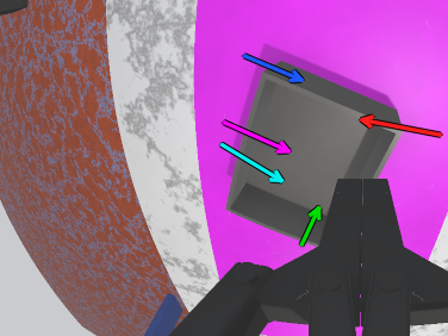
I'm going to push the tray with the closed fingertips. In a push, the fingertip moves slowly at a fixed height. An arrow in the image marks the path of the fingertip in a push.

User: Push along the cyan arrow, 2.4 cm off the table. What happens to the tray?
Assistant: It slides, and turns counterclockwise by about 30° (seen from above).
